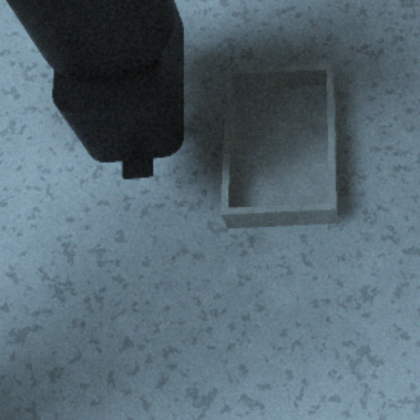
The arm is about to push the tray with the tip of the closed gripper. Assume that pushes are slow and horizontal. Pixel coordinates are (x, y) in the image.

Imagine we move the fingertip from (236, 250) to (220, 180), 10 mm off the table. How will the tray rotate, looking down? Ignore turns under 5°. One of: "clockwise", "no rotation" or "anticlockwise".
clockwise
